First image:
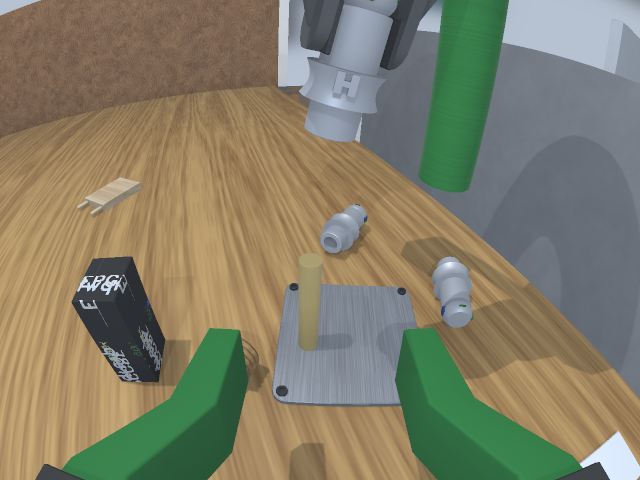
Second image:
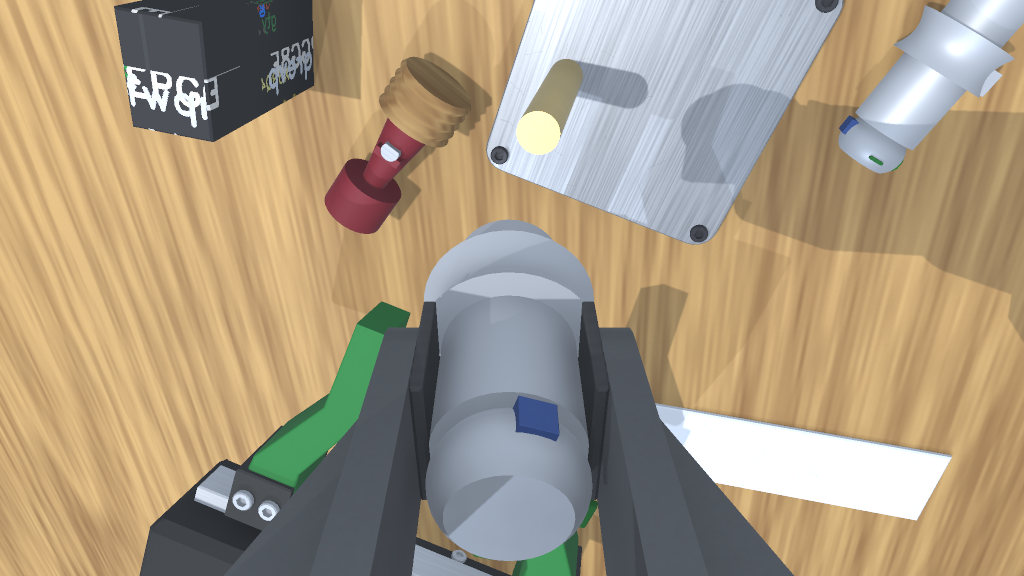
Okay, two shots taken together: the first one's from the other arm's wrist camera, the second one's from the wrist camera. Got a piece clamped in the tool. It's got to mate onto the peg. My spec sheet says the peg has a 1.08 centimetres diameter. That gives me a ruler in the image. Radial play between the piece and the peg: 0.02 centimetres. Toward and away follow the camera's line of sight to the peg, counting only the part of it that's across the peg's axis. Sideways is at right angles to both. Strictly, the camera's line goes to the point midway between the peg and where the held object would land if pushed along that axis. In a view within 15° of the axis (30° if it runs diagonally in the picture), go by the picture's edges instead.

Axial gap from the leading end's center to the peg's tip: 59.5 mm
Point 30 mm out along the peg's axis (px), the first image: [312, 200]
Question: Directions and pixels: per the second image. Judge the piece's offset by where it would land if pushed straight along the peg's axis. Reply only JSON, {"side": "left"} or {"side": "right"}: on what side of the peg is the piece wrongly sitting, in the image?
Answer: {"side": "right"}
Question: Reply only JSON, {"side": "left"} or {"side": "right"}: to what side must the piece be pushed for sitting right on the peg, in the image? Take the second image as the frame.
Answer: {"side": "left"}
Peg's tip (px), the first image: [310, 260]
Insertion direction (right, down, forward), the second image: [0.18, -0.50, 0.85]
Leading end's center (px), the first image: [329, 132]
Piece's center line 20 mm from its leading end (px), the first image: [344, 77]
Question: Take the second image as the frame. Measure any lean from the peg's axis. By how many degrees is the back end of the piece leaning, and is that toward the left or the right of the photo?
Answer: 11°, toward the right.
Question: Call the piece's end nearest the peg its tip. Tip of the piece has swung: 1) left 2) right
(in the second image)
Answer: 1
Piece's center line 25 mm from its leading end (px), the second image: [508, 356]
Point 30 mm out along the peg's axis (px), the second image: [517, 176]
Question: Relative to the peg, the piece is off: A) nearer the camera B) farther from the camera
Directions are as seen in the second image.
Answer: B
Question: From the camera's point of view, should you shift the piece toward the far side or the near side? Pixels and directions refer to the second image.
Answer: The near side
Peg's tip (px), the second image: [538, 133]
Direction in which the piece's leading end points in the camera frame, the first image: [-0.23, 0.79, 0.57]
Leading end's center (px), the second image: [508, 265]
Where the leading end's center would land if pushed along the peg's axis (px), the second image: [552, 154]
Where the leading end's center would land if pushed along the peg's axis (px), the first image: [321, 266]
